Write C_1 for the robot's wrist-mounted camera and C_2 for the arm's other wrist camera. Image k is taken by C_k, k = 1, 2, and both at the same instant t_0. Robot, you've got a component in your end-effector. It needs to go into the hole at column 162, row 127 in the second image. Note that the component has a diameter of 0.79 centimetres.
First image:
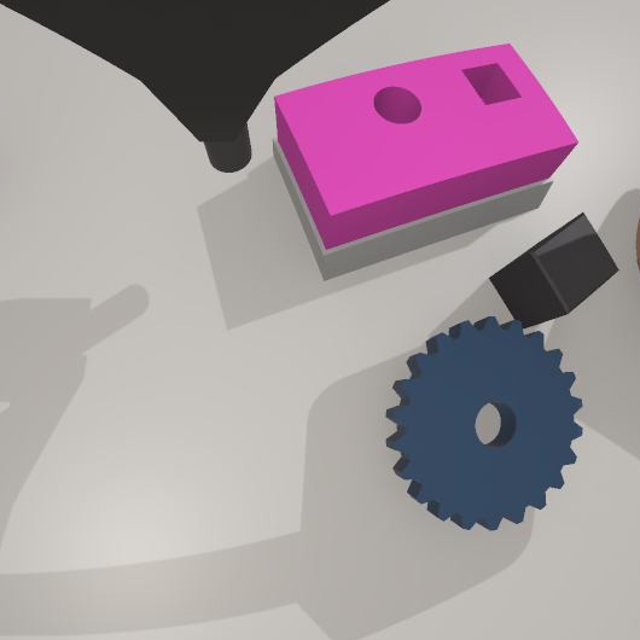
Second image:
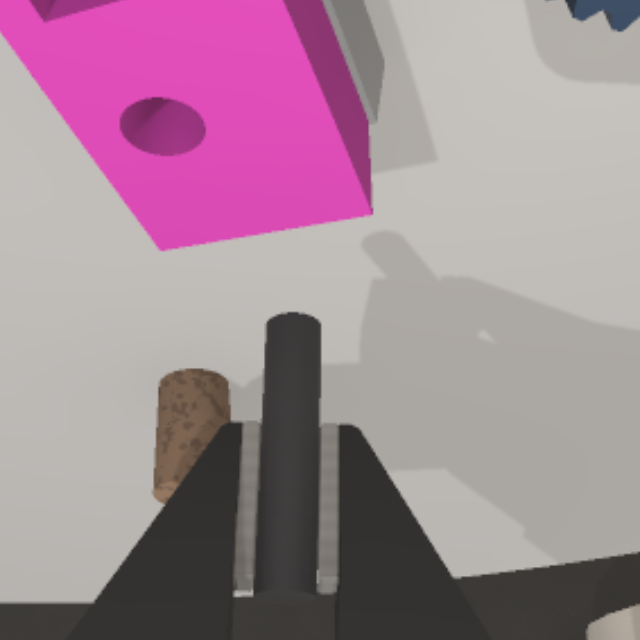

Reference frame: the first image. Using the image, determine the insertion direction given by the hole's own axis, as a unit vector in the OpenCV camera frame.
[0.11, 0.23, 0.97]
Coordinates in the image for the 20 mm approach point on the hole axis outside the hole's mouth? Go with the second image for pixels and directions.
(143, 269)
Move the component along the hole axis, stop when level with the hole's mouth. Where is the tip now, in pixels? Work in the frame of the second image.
(294, 286)
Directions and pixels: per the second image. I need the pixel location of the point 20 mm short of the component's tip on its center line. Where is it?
(289, 457)
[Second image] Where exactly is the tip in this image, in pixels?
(293, 326)
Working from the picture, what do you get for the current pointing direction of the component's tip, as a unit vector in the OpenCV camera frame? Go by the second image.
[0.06, -0.82, 0.57]
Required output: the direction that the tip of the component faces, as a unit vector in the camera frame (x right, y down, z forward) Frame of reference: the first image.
[0.11, 0.23, 0.97]
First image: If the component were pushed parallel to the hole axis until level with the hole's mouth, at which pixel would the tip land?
(234, 173)
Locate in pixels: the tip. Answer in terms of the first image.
(230, 154)
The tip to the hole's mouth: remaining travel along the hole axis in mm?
6.8 mm
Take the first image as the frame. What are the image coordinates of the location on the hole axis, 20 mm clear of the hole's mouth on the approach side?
(413, 37)
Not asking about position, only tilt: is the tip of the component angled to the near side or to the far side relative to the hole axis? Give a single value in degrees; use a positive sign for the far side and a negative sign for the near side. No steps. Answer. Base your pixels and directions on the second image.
0
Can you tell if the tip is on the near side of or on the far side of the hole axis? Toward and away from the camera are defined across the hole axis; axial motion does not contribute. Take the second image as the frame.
far side
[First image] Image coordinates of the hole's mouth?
(397, 104)
